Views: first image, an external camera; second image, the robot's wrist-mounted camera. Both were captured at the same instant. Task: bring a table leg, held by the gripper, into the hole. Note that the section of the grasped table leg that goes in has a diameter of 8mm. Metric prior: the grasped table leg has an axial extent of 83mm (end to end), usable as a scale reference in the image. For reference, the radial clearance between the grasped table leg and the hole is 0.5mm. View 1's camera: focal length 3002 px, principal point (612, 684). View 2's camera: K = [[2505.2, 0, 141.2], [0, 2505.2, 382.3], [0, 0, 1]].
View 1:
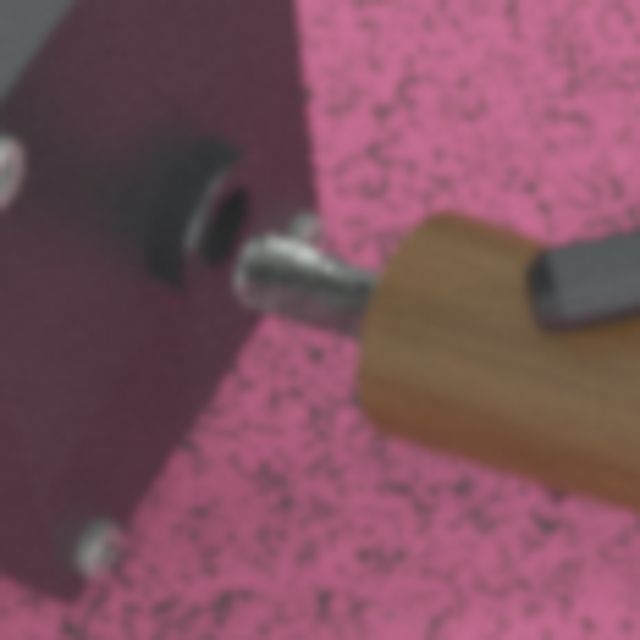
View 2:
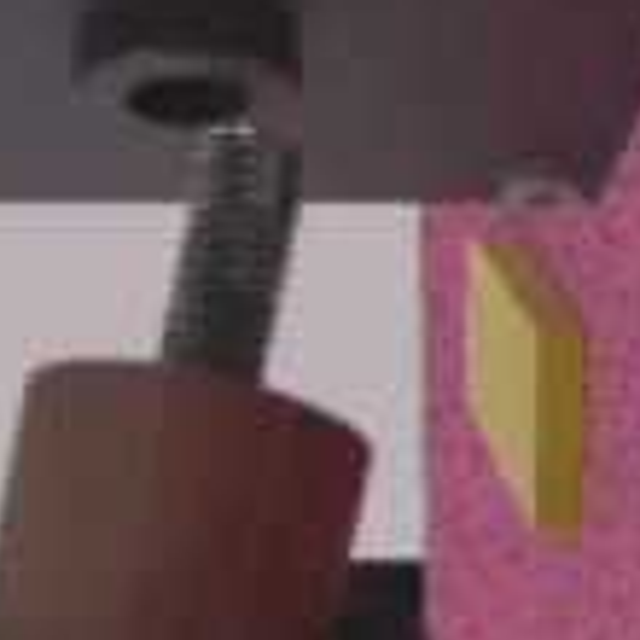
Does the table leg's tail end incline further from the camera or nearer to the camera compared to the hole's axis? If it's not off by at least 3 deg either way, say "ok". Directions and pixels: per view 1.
nearer

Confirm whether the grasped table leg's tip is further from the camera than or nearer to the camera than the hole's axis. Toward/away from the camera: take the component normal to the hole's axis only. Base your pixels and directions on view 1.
further

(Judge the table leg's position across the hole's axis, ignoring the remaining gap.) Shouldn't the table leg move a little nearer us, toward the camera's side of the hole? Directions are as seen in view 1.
Yes

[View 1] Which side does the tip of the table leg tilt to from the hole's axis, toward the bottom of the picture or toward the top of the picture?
down

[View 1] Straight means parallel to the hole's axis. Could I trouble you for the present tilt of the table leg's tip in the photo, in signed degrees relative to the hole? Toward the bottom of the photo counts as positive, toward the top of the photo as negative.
+5°
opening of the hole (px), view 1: (226, 227)
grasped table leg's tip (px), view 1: (255, 270)
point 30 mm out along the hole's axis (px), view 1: (487, 343)
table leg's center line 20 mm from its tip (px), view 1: (420, 324)
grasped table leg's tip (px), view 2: (258, 146)
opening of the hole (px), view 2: (187, 101)
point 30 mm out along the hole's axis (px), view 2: (189, 521)
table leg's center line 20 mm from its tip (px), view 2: (199, 418)
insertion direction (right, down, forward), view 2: [0.00, -0.96, 0.29]
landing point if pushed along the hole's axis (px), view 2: (258, 104)
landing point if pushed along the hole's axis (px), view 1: (229, 258)

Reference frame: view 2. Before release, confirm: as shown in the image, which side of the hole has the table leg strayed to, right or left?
Right
